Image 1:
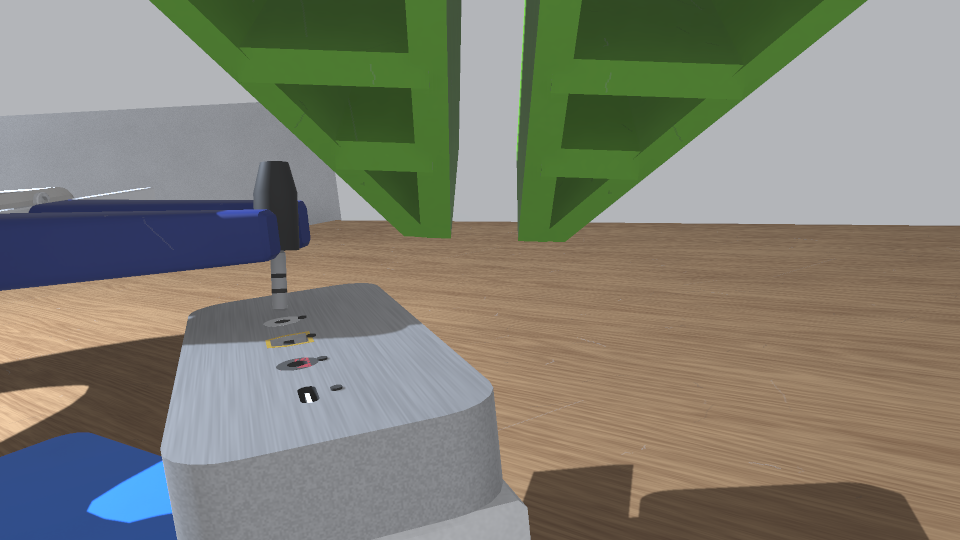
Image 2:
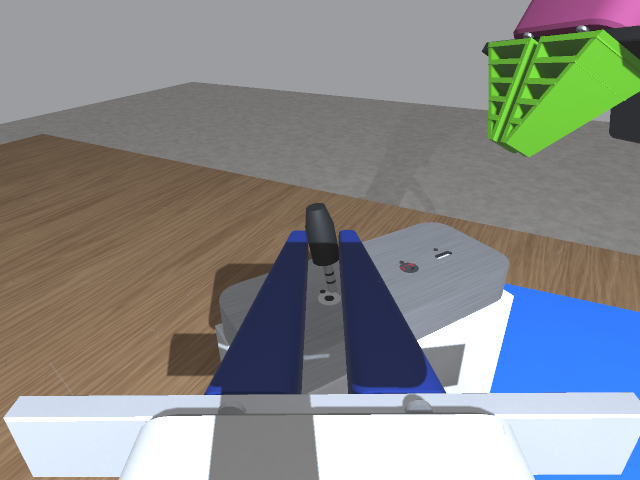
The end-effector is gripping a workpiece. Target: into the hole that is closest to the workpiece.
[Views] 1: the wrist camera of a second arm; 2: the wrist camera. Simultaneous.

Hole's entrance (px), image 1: [282, 321]
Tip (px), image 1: [280, 310]
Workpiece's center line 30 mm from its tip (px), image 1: [274, 181]
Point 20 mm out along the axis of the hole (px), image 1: [269, 237]
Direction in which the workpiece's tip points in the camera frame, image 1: [0.04, 1.00, 0.02]
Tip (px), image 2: [333, 290]
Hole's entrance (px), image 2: [329, 298]
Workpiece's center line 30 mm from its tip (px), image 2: [317, 218]
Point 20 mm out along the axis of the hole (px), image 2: [329, 252]
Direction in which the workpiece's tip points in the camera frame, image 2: [0.18, 0.87, 0.46]
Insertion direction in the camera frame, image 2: [0.01, 0.87, 0.49]
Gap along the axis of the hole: 2.9 mm
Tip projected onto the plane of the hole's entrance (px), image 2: [332, 297]
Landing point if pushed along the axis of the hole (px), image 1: [282, 322]
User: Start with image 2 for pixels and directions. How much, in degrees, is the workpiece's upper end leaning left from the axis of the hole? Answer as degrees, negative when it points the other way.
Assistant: 10
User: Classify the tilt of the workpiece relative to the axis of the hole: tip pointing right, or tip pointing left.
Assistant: Right
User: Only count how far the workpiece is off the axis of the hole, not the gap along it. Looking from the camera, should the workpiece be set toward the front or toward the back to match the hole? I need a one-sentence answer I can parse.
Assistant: It should be set toward the front.
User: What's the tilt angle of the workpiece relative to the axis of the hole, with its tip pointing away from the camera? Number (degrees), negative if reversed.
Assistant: -1
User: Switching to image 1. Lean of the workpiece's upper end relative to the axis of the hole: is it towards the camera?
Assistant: No
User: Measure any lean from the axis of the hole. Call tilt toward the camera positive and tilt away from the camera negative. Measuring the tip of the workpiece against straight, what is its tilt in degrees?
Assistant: +8°
